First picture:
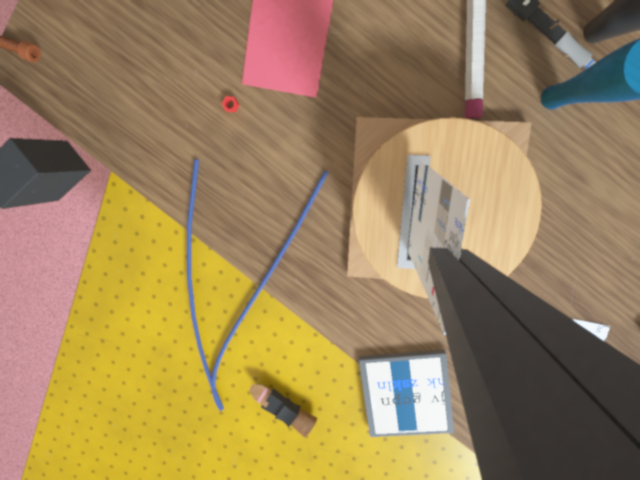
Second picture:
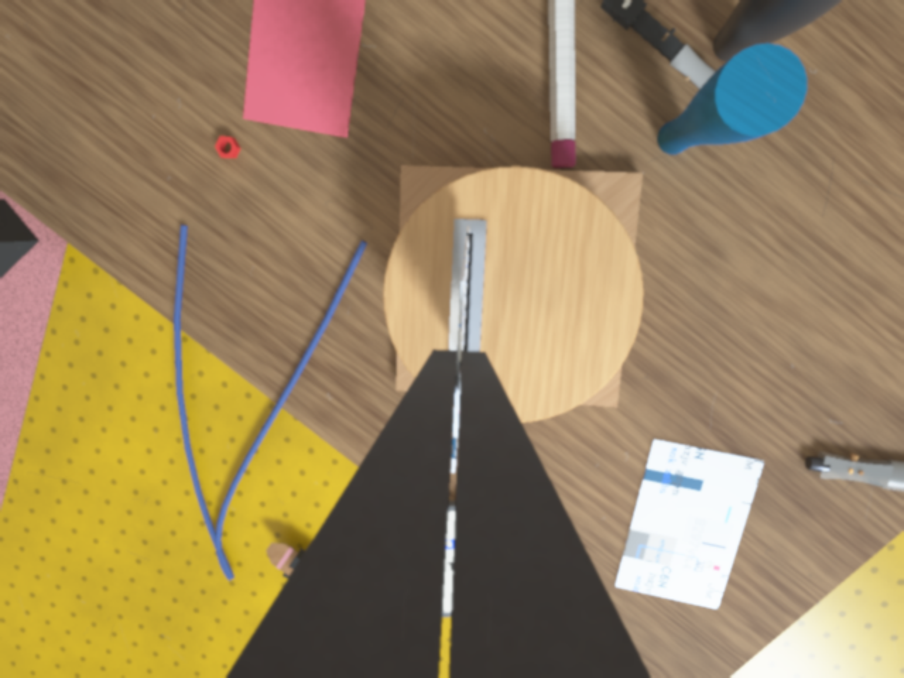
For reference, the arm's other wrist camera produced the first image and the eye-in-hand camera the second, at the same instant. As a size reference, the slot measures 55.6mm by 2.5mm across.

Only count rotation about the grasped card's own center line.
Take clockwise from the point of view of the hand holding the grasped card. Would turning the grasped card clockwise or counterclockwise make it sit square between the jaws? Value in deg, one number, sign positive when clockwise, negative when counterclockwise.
0
